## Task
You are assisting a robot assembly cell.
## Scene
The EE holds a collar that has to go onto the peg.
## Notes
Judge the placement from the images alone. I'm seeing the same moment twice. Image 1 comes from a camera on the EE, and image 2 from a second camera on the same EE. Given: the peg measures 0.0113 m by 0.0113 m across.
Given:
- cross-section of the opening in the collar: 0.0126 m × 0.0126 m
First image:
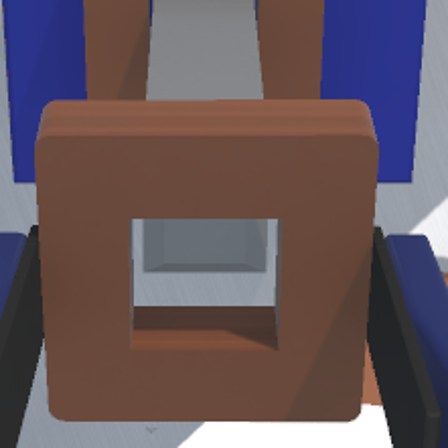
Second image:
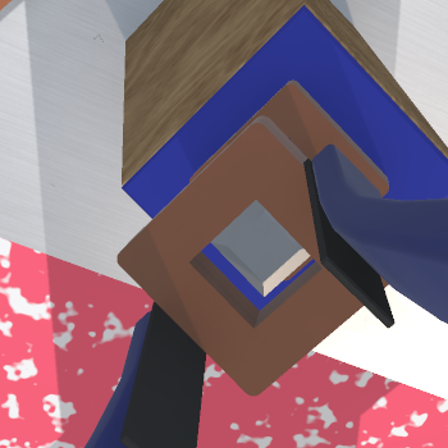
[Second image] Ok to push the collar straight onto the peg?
Yes. It's lined up and straight, so push it straight on.
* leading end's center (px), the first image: (204, 243)
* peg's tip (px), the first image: (205, 227)
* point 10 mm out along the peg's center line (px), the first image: (205, 282)
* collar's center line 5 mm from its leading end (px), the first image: (204, 271)
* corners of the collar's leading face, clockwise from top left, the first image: (41, 98), (370, 98), (352, 375), (55, 374)
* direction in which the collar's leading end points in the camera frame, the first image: [0.03, -0.50, 0.86]
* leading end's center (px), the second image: (260, 250)
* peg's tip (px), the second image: (263, 247)
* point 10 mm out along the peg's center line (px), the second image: (256, 267)
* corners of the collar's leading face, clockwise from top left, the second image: (125, 244), (263, 111), (401, 256), (258, 379)
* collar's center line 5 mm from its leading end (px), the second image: (257, 260)
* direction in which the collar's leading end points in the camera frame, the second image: [0.15, -0.28, 0.95]
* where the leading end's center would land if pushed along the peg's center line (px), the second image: (262, 246)
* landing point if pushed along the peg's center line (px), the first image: (204, 230)
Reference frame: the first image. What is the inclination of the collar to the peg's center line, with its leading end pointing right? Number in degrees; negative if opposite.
0
